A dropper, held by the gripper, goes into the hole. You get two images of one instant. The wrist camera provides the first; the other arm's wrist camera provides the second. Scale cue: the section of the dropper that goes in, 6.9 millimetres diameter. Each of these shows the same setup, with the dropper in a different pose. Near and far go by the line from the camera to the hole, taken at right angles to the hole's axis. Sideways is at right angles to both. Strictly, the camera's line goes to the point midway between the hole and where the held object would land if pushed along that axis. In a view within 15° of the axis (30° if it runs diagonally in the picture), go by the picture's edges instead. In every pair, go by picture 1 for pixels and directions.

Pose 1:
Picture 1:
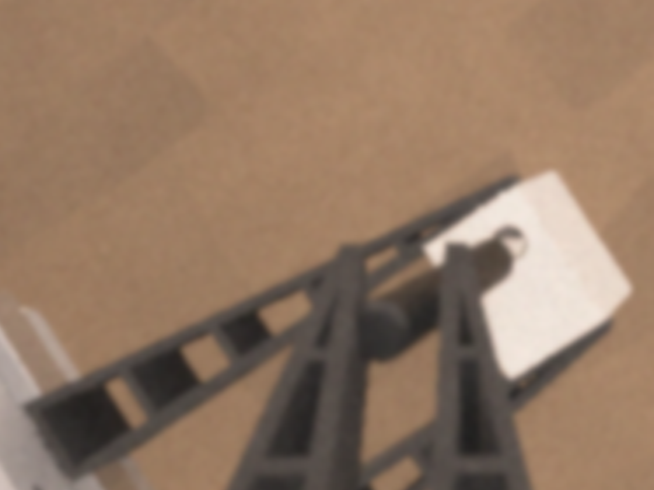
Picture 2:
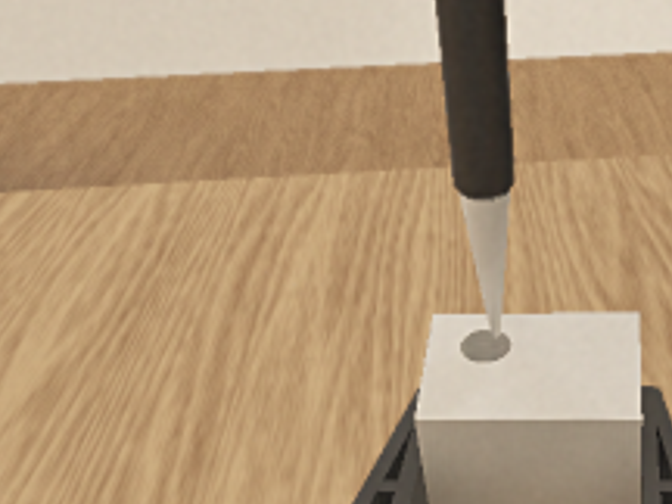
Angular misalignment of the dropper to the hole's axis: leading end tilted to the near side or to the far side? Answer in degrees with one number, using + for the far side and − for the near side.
1
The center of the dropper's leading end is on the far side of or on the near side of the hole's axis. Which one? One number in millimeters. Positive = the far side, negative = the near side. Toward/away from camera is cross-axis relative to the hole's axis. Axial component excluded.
-3

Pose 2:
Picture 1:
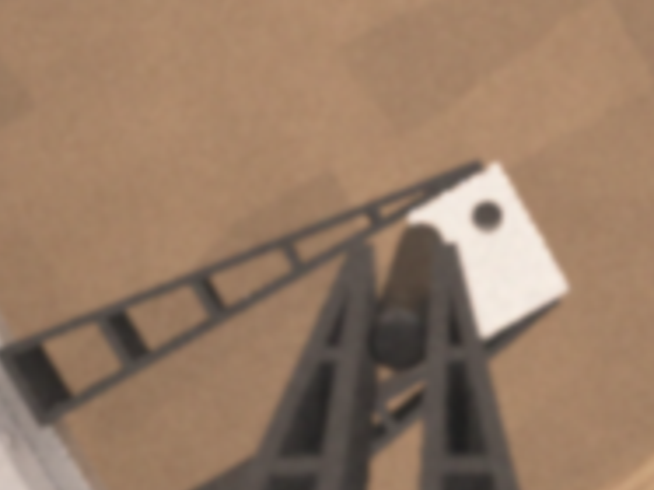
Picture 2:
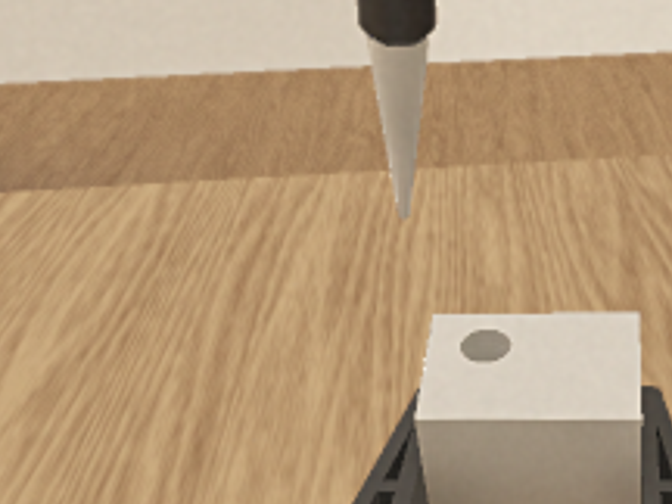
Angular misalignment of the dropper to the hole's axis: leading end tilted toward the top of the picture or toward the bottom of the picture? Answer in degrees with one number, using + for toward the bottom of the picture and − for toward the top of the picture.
-7
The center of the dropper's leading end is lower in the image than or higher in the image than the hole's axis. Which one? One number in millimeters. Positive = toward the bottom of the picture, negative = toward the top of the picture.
-2

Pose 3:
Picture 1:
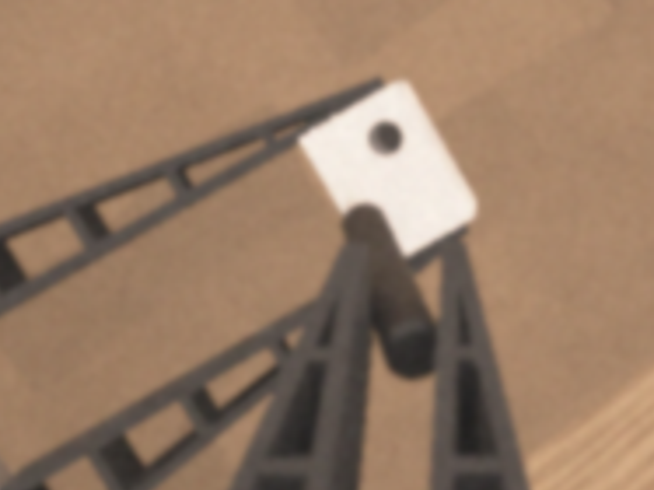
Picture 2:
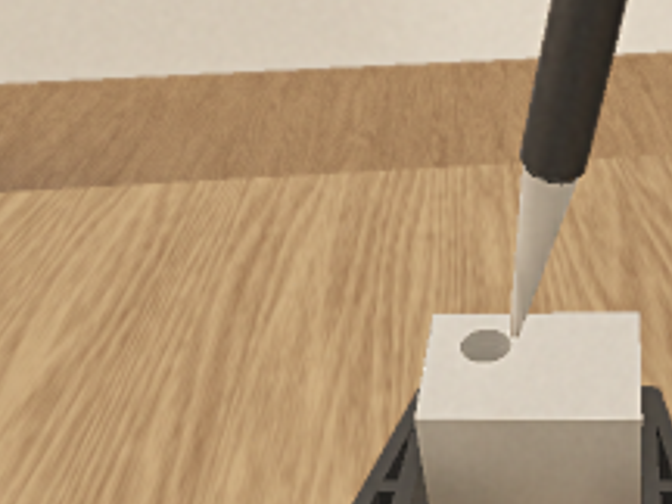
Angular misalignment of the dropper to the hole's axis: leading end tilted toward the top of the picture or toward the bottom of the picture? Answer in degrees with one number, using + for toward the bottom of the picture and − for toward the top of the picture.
-9
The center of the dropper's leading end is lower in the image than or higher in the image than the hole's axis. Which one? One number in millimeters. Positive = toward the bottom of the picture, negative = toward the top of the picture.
9

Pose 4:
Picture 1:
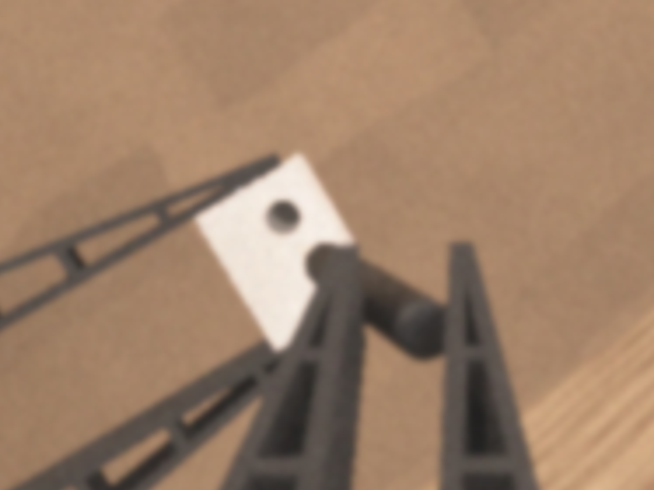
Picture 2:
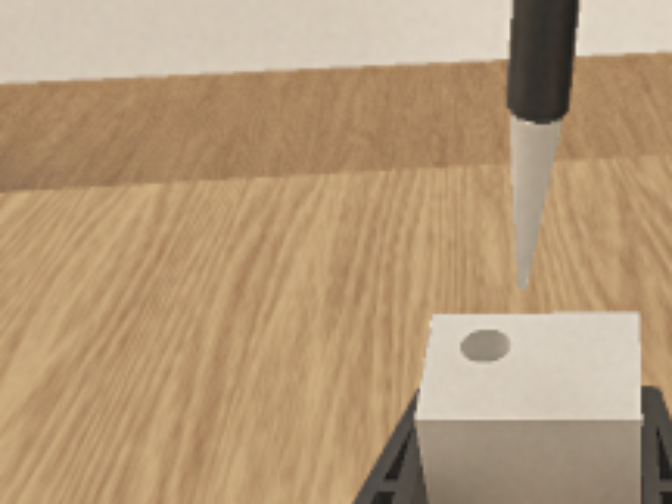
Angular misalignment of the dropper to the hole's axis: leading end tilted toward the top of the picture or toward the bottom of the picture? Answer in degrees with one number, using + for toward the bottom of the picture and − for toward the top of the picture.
-1
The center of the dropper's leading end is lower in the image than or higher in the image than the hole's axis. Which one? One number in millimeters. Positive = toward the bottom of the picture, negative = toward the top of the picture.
5

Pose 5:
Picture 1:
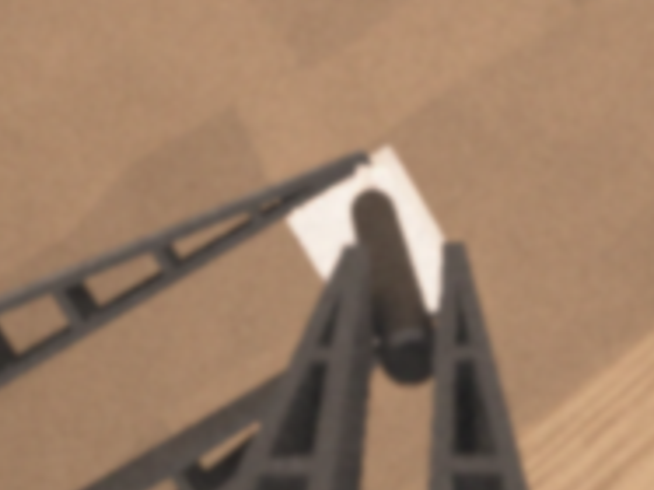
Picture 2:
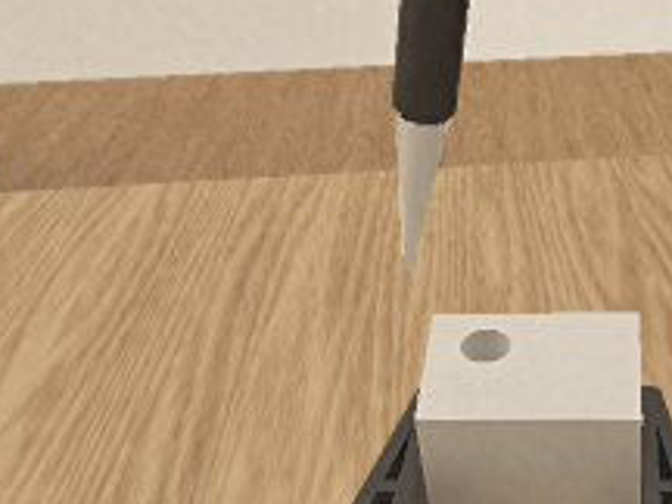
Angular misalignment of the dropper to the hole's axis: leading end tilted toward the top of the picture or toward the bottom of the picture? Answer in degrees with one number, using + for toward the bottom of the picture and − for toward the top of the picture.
-9
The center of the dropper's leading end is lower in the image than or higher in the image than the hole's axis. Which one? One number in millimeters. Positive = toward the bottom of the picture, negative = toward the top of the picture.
-11
